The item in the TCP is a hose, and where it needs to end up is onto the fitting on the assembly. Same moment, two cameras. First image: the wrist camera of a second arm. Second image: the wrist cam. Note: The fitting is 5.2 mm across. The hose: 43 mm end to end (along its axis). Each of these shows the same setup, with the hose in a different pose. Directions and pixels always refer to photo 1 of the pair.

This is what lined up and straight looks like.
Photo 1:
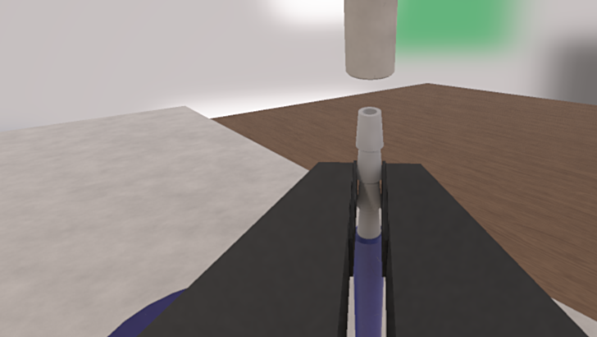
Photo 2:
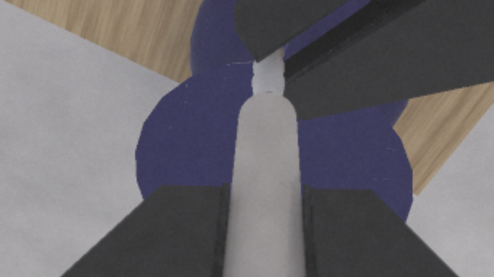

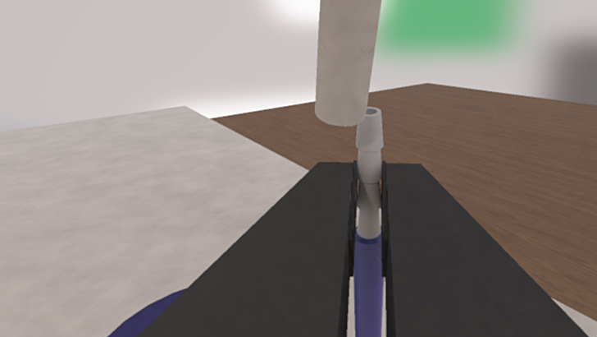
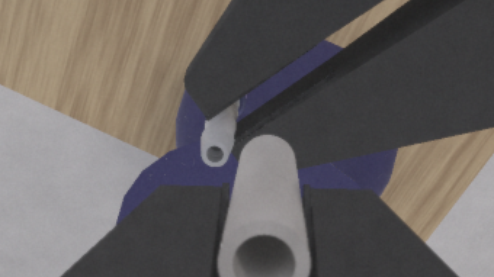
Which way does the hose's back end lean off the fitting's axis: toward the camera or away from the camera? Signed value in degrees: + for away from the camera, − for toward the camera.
-5

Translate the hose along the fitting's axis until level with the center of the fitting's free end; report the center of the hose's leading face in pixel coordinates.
[340, 126]
